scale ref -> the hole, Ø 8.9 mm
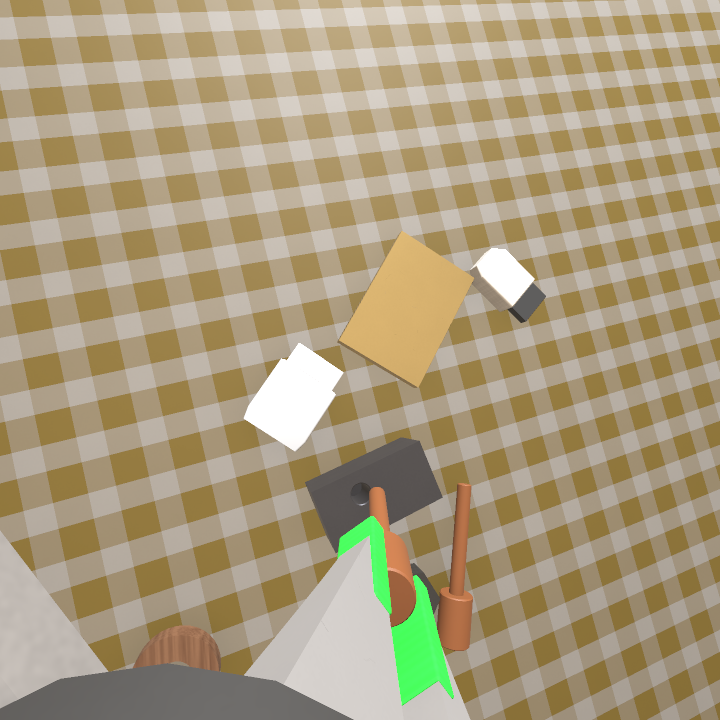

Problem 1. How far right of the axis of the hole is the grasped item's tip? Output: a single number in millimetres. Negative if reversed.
6.0

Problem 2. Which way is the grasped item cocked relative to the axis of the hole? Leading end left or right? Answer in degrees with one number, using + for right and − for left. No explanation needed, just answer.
13

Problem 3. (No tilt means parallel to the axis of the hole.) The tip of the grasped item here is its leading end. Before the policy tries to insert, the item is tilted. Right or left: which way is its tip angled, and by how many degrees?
Right, 13 degrees

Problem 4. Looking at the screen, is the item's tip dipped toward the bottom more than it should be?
No

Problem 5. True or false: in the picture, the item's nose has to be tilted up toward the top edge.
False
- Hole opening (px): [361, 493]
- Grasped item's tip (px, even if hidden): [376, 494]
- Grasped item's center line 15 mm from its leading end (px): [378, 508]
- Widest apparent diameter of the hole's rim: 21 px
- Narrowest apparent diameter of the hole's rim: 19 px
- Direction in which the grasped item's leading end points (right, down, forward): [0.01, -0.04, 1.00]
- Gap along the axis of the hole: 4.2 mm
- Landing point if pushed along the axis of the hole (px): [374, 492]
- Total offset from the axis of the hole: 6.0 mm
